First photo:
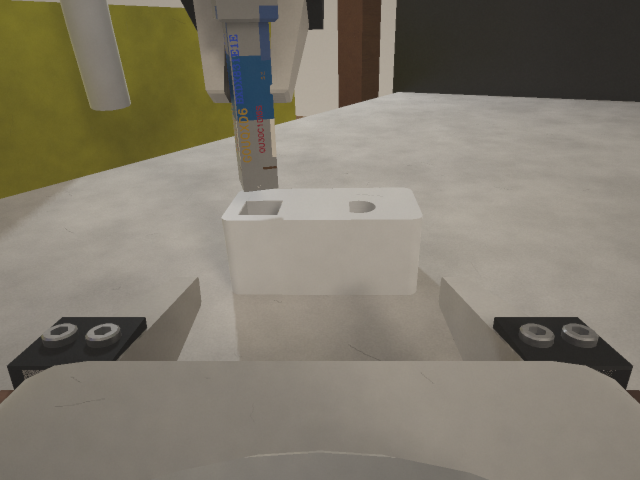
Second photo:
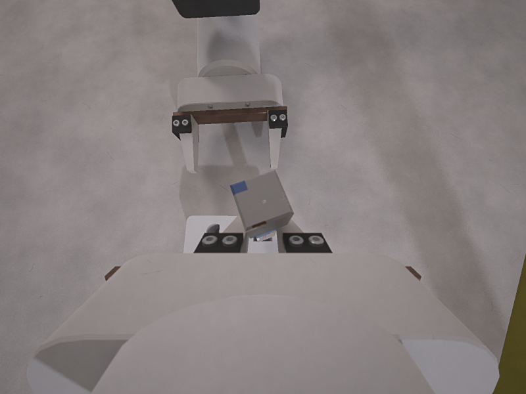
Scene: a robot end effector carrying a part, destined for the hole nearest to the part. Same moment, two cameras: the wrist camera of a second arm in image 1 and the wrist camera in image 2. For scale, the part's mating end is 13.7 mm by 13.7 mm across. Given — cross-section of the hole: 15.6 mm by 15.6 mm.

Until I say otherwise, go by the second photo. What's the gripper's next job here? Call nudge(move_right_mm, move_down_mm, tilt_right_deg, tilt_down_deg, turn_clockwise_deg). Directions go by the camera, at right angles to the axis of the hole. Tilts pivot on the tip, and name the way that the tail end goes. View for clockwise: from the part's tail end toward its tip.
nudge(-0.2, -0.1, 2, 4, 20)

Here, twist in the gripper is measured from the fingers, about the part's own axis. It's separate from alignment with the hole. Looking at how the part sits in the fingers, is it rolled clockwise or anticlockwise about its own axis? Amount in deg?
anticlockwise, 20 degrees
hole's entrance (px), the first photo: (261, 207)
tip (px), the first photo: (258, 184)
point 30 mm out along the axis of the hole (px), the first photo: (254, 135)
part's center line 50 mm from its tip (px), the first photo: (247, 50)
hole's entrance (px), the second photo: (262, 231)
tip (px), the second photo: (263, 231)
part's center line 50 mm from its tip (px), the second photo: (262, 217)
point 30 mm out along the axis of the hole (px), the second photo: (263, 228)
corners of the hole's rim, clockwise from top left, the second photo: (253, 222), (271, 222), (272, 241), (253, 241)
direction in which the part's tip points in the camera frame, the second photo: [0.01, 0.31, 0.95]
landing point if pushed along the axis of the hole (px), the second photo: (263, 232)
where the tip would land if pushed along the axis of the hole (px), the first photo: (260, 207)
